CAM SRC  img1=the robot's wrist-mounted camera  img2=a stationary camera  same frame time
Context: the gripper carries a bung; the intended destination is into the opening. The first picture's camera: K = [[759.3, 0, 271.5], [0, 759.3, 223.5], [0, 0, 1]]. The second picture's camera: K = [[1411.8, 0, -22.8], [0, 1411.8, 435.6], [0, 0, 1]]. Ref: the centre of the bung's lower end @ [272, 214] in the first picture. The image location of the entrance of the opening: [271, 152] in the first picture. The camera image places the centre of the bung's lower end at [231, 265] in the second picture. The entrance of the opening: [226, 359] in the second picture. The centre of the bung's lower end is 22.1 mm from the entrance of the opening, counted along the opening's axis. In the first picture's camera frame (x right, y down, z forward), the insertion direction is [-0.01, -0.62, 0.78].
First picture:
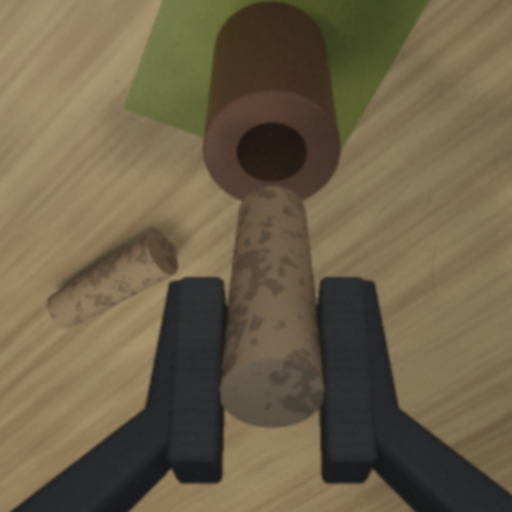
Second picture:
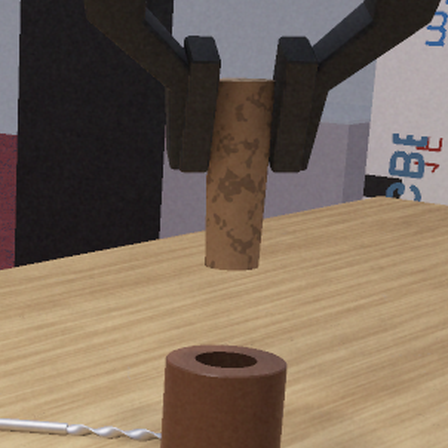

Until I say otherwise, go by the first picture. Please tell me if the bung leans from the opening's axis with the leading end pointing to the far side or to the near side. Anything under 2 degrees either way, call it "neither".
neither
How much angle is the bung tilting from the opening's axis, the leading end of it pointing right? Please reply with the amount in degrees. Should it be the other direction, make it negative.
1
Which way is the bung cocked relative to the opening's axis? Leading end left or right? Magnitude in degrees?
Right, 1 degree
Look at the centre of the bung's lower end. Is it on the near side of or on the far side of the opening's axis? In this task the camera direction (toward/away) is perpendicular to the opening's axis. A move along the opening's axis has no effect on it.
Near side
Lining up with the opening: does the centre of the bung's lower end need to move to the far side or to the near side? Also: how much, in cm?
Far side, 0.12 cm
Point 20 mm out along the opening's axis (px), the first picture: [272, 212]
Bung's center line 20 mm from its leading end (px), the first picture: [272, 288]
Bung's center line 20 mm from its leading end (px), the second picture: [236, 178]
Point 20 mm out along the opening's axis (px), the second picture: [232, 275]
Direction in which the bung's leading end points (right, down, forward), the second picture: [0.00, 0.96, 0.29]
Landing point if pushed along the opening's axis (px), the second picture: [224, 358]
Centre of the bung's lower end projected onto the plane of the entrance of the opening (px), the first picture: [271, 148]
